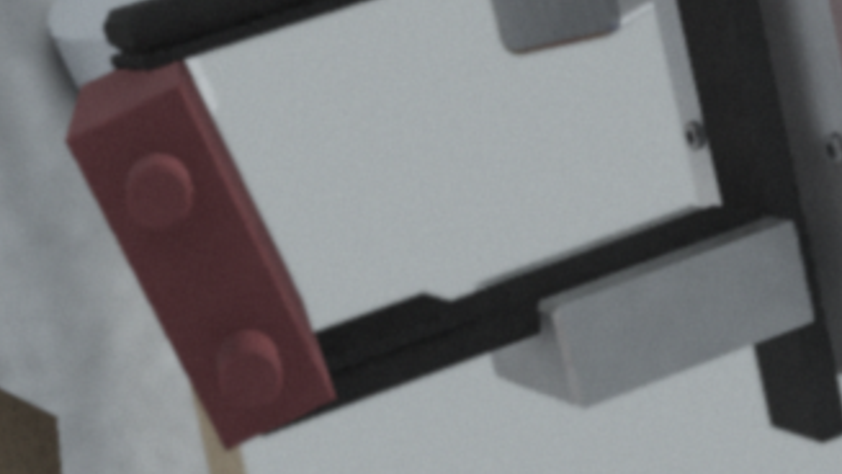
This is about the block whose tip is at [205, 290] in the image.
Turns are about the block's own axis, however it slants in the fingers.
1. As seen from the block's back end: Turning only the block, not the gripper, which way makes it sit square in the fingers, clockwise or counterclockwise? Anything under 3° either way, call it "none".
counterclockwise
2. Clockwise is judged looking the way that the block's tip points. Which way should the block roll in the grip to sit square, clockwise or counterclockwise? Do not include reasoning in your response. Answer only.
counterclockwise
